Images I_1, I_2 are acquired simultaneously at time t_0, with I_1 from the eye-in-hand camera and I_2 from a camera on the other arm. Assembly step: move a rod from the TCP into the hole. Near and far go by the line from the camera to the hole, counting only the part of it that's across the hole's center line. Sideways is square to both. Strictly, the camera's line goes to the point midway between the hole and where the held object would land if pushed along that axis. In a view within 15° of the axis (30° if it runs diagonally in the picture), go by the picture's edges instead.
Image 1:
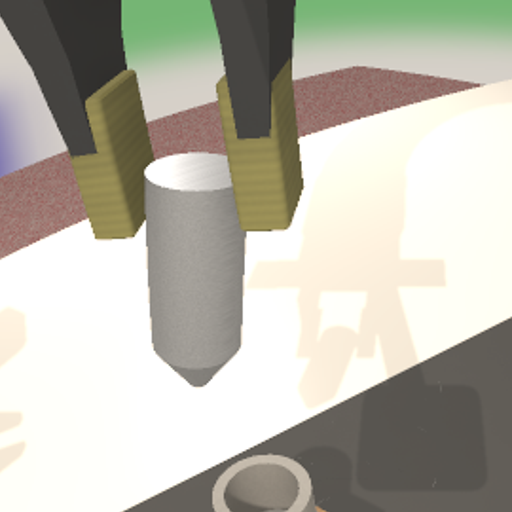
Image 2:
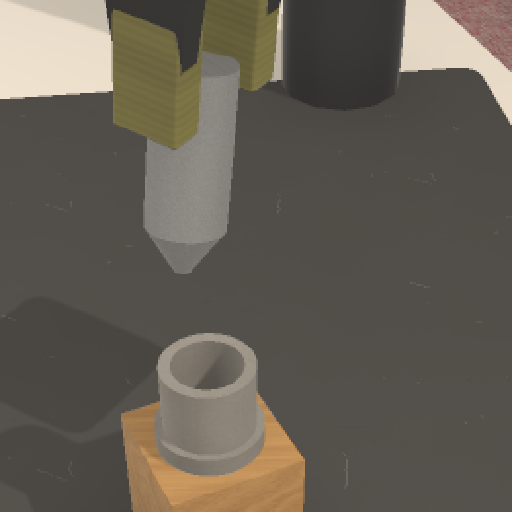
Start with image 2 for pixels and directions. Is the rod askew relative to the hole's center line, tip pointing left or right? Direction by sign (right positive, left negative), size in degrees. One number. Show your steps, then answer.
Tip at (182, 270)
20 mm back along its center line: (187, 185)
If it were straight, that would be at (177, 192)
The difference has a component of 10.4 px right
At about 4.78 px/mm, that's 10.4 / 4.78 = 2.2 mm
Its tail end leans asin(2.2 / 20) = 6° that way, so its tip points left
Answer: -6
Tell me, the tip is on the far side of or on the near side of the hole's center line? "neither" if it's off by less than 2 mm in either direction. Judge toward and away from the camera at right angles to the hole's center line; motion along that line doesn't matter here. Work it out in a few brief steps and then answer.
Image 2: tip at (182, 270), hole at (207, 364)
Image 1: tip at (198, 382), hole at (261, 490)
Let g be the gap along the axis, d the offset away from image 2's camera, and s the offset to the right in image 2
s ≈ -4.7 mm
In image 2 it looks 21.1 mm out along the axis: 0.75 g + 0.66 d + 0.01 s = 21.1
In image 1 it looks -7.2 mm across the axis (right is positive): 0.97 d + 0.26 s = -7.2
Solving: g = 33.6 mm, d = -6.2 mm
Answer: Near side
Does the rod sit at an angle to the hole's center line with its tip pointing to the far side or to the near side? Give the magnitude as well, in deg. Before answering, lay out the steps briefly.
If it were straight, the rod would be seen about 54° from end-on
It's seen about 63° from end-on
Its tail end leans 63 - 54 = 9° to the far side, so its tip points to the near side
Answer: 9° to the near side
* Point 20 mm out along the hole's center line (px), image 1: (245, 430)
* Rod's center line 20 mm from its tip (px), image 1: (196, 300)
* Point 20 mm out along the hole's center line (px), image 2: (204, 300)
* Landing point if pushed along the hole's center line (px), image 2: (189, 382)
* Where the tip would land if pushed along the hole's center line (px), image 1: (230, 489)
